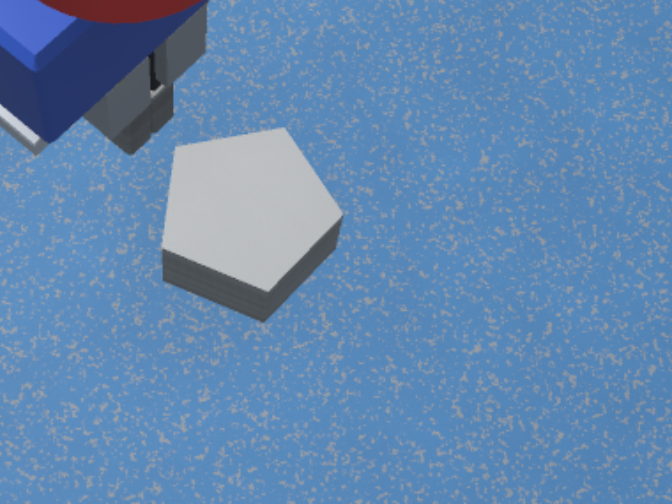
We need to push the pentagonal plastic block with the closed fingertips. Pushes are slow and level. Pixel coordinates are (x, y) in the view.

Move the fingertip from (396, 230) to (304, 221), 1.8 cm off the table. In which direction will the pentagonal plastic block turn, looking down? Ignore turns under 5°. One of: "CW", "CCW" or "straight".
straight
